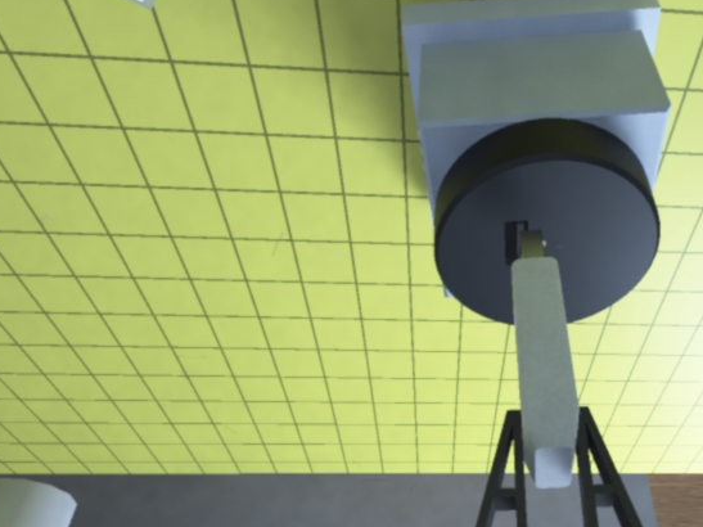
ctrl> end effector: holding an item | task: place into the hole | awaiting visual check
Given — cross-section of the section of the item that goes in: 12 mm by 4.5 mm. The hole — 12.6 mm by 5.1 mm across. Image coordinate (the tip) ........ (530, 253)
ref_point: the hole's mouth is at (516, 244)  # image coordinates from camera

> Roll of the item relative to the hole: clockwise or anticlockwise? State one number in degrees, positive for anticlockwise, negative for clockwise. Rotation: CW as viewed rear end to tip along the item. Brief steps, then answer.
Across its tip, its midline runs from (519, 254) to (541, 252)
Matched to the hole, that would run from (519, 254) to (541, 253)
So it's rolled about 1° anticlockwise
Final answer: +1
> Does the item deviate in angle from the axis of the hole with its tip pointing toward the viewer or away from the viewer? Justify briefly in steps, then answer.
Tip at (530, 253)
50 mm back along its center line: (552, 459)
If it were straight, that would be at (555, 470)
The difference has a component of 11.0 px toward the viewer
At about 3.0 px/mm, that's 11.0 / 3.0 = 3.7 mm
Its rear end leans asin(3.7 / 50) = 4° that way, so its tip points away from the viewer
Final answer: Away
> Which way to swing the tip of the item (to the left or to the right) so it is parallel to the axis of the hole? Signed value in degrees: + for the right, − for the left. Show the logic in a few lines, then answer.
Tip at (530, 253)
50 mm back along its center line: (552, 459)
If it were straight, that would be at (555, 470)
The difference has a component of 2.3 px to the left
At about 6.44 px/mm, that's 2.3 / 6.44 = 0.4 mm
Its rear end leans asin(0.4 / 50) = 0° that way
Final answer: 0
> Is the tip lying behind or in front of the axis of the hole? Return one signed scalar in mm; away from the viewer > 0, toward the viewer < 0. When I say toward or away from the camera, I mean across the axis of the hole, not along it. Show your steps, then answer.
Tip at (530, 253), hole at (516, 244)
Gap along the axis ≈ 7.4 mm
Pushed straight in, it lands at (527, 229)
Its miss has a component of 12.7 px toward the viewer
Scale that way ≈ 3.57 px/mm
Offset = 12.7 / 3.57 = 3.6 mm
Final answer: -3.6
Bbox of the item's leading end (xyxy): [518, 228, 541, 276]
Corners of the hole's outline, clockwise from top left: (504, 221), (528, 220), (528, 264), (505, 266)
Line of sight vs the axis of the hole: 42 deg
